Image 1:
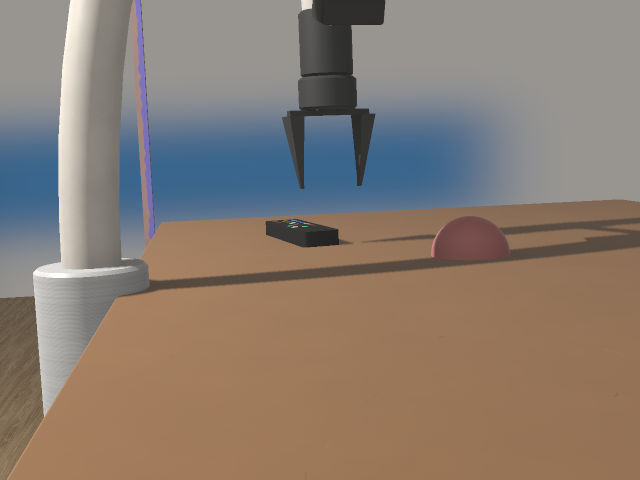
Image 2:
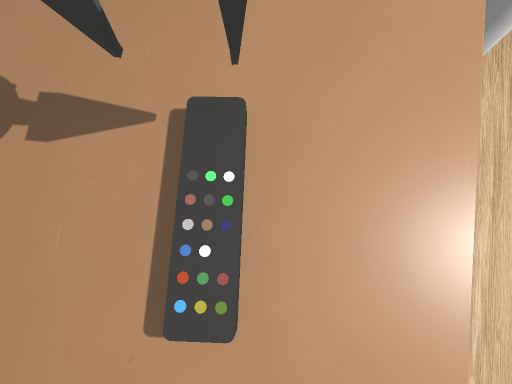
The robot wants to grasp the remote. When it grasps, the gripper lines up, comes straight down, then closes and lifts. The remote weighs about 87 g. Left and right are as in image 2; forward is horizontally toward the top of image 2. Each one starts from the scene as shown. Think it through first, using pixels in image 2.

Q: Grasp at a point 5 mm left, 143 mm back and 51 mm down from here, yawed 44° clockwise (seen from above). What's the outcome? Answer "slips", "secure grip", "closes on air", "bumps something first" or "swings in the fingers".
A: Open fingertips: (147, 281) and (208, 365)
Their height above the table: 11 mm
Way in: clear.
The fingers overlap it by 6 mm from their tips.
They meet a corner or a slope.
That's too steep for friction to hold.
Answer: slips

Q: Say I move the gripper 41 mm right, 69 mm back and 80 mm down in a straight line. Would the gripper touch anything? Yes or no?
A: Path of the gripper's tip: (176, 57) to (255, 208)
Height above the table: 62 mm to -17 mm
After 65 mm, a finger hits the remote at (182, 157).
Answer: Yes

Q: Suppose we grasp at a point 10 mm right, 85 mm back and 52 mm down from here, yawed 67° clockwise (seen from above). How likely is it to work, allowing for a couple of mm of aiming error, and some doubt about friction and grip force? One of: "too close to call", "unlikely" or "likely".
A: Open fingertips: (194, 182) and (219, 271)
Their height above the table: 10 mm
Way in: a finger hits the remote at (188, 180).
Answer: unlikely

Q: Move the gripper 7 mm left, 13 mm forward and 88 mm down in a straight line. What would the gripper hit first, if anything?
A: Path of the gripper's tip: (176, 57) to (198, 116)
Height above the table: 62 mm to -26 mm
After 48 mm, a finger hits the remote at (233, 97).
Answer: The remote
